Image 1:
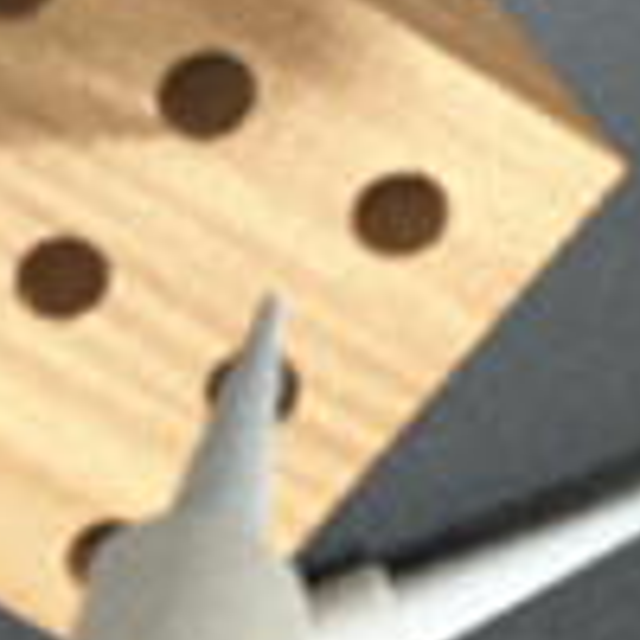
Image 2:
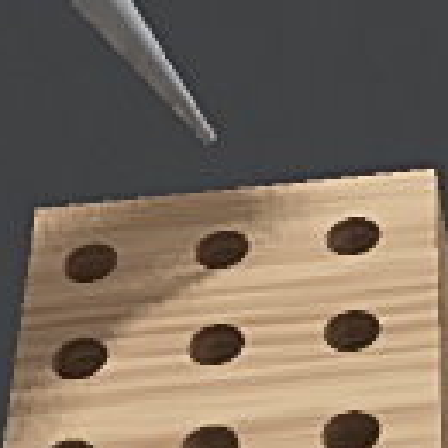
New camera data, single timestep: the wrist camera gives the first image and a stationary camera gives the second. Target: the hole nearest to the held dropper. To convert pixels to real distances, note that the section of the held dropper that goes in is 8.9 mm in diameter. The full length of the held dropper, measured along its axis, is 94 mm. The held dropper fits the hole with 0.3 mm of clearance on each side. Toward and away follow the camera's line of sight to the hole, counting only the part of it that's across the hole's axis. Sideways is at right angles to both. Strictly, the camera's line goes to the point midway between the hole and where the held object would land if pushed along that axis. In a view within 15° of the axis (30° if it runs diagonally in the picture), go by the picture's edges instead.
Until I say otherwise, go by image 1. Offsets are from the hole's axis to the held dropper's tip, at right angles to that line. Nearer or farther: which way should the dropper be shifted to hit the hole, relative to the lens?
Nearer
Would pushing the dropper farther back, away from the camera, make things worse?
Yes
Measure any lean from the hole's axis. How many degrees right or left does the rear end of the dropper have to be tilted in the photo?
16° right.
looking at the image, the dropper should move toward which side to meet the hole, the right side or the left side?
the right side
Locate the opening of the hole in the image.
[206, 96]
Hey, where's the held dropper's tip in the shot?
[272, 302]
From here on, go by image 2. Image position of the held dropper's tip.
[210, 139]
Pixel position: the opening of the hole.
[221, 249]
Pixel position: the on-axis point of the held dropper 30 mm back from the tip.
[125, 29]
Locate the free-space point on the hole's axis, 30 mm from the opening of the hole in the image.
[189, 120]
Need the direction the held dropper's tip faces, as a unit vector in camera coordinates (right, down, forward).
[0.31, 0.56, 0.77]
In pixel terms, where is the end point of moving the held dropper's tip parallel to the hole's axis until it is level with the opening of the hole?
[241, 268]
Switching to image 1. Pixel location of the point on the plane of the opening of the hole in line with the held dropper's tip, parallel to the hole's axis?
[203, 157]
